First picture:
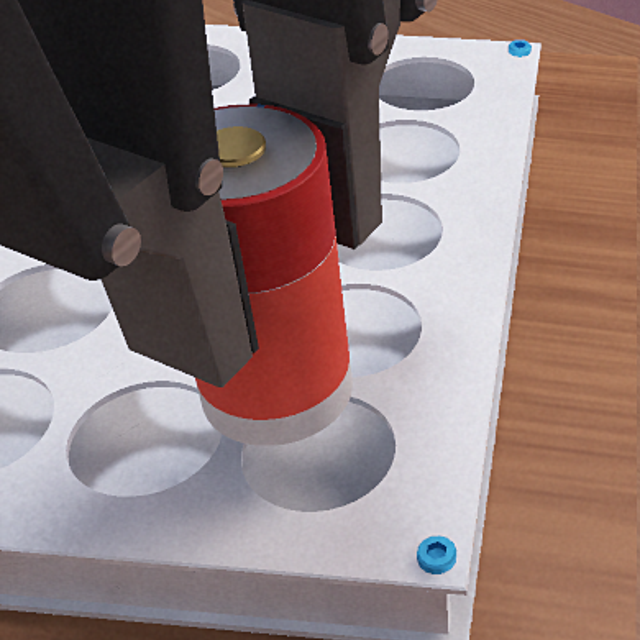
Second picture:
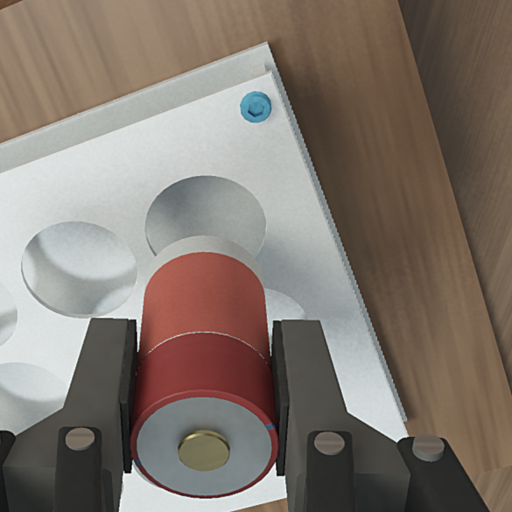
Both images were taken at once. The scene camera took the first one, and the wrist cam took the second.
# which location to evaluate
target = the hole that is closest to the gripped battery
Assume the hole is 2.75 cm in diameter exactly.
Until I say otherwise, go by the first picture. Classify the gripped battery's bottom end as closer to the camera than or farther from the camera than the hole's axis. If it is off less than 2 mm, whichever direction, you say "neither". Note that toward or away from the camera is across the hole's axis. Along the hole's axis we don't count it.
Farther
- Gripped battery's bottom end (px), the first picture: [277, 390]
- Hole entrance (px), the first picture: [318, 449]
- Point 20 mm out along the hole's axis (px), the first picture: [307, 371]
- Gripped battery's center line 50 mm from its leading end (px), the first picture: [234, 150]
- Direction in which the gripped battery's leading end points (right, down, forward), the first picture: [-0.01, 0.75, 0.66]
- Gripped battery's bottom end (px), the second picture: [204, 285]
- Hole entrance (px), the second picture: [205, 229]
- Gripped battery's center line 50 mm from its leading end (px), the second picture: [203, 448]
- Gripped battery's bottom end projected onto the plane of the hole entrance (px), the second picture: [204, 256]
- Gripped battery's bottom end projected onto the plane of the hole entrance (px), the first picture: [285, 434]
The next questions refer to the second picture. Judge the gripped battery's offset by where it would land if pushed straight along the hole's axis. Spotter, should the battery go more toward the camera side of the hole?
Yes
